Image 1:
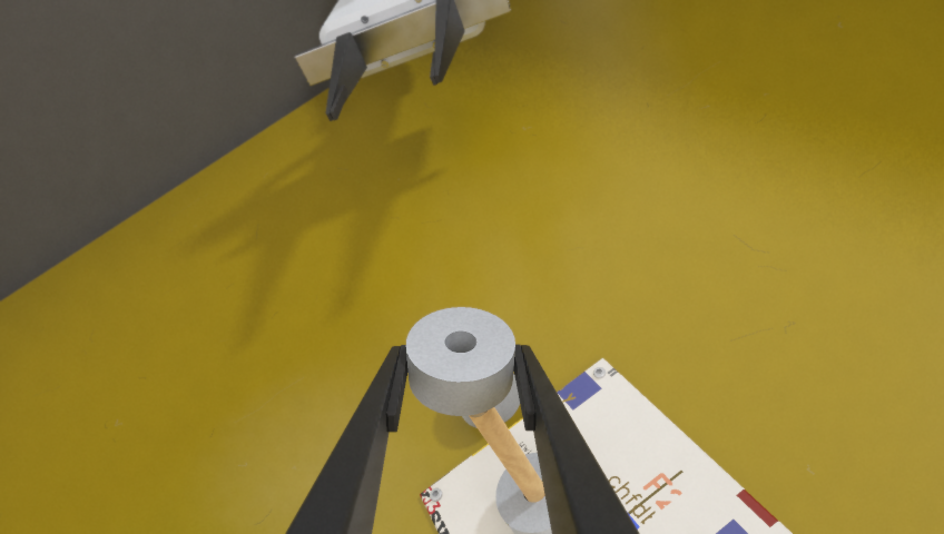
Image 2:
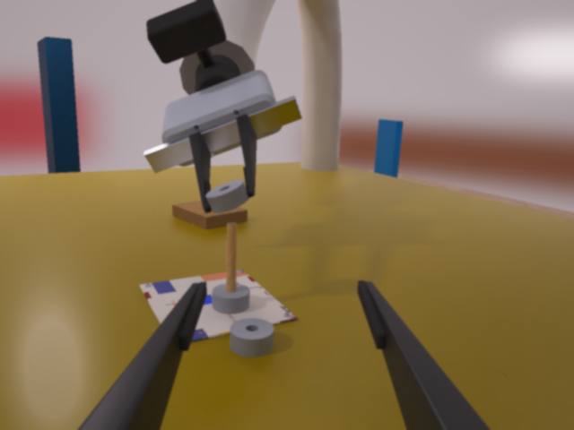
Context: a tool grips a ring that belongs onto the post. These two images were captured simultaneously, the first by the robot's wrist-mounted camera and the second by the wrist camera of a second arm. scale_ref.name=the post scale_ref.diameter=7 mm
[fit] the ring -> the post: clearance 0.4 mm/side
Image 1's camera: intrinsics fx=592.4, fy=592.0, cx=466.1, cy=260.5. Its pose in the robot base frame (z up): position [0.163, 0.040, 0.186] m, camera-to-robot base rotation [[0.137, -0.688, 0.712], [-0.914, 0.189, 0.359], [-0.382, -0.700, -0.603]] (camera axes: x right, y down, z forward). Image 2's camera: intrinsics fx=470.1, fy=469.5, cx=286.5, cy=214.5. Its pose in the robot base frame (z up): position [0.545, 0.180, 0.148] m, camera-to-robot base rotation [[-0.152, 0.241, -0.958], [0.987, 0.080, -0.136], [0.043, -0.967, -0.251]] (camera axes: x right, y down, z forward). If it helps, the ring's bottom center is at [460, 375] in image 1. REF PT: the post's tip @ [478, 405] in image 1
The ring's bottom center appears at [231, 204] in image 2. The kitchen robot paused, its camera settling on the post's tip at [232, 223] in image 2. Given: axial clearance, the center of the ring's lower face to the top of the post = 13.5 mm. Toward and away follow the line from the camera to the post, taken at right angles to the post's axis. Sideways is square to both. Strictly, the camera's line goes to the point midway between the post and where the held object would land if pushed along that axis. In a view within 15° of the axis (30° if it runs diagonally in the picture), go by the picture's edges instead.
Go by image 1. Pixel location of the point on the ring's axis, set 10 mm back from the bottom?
[460, 346]

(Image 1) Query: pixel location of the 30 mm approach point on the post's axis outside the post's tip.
[430, 335]

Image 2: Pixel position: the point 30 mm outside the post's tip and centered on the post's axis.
[232, 179]

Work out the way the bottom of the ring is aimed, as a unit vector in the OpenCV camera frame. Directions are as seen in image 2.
[0.34, 0.88, 0.33]

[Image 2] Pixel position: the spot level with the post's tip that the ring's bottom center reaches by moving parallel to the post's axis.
[231, 223]

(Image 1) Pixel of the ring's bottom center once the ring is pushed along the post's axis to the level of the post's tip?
[480, 405]

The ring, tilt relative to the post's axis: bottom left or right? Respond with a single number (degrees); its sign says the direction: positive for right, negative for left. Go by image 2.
+23

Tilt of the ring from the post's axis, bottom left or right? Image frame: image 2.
Right

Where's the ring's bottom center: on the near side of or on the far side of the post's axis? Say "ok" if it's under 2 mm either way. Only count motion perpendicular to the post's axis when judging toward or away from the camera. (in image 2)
ok

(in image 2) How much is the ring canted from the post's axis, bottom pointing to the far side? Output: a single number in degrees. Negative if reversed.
+4

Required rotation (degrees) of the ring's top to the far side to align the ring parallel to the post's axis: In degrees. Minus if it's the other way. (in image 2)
+4
